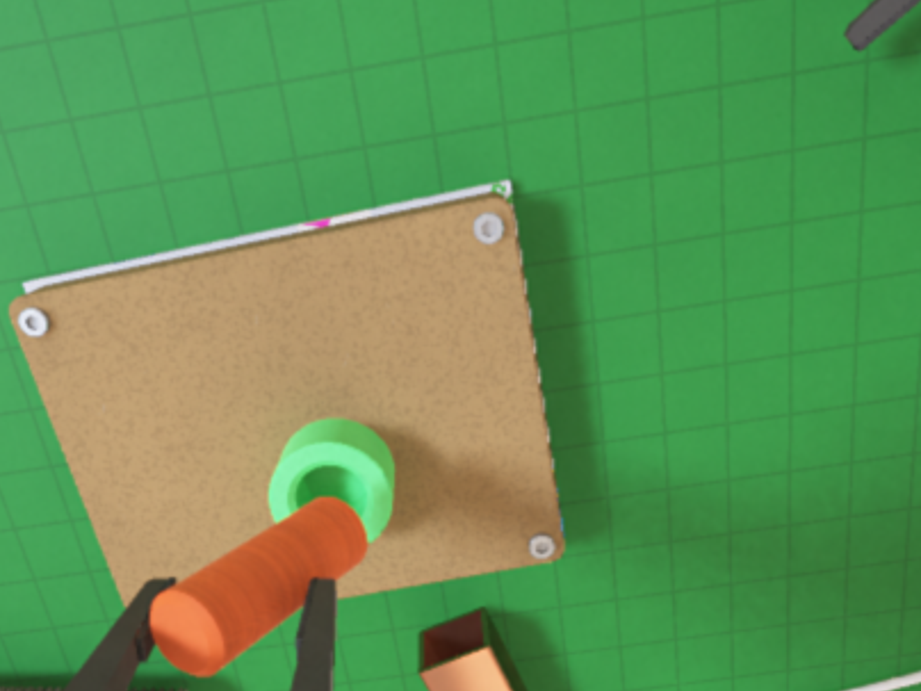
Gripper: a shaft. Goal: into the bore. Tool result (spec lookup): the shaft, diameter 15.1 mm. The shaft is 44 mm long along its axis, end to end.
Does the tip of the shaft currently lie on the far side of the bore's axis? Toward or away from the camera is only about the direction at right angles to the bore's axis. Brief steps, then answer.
Leading end at (339, 529), bore at (330, 501)
Gap along the axis ≈ 17.9 mm
Pushed straight in, it lands at (347, 492)
Its miss has a component of 12.0 px towards the camera
Scale that way ≈ 4.25 px/mm
Offset = 12.0 / 4.25 = 2.8 mm
Final answer: no
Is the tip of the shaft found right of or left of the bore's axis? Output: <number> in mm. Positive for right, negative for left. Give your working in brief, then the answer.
Leading end at (339, 529), bore at (330, 501)
Gap along the axis ≈ 17.9 mm
Pushed straight in, it lands at (347, 492)
Its miss has a component of 14.2 px right
Scale that way ≈ 4.7 px/mm
Offset = 14.2 / 4.7 = 3.0 mm
Final answer: 3.0
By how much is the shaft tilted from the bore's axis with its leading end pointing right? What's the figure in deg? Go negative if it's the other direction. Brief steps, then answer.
Leading end at (339, 529)
30 mm back along its center line: (238, 599)
If it were straight, that would be at (322, 611)
The difference has a component of 86.0 px left
At about 6.1 px/mm, that's 86.0 / 6.1 = 14.1 mm
Its back end leans asin(14.1 / 30) = 28° that way, so its leading end points right
Final answer: 28
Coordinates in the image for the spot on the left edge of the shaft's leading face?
(314, 516)
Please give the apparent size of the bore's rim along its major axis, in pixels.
73 px
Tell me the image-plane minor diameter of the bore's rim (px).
65 px
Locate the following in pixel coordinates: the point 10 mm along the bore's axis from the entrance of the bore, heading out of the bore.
(325, 521)
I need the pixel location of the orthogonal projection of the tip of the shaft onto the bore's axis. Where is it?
(321, 539)
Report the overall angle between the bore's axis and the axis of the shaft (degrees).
29°
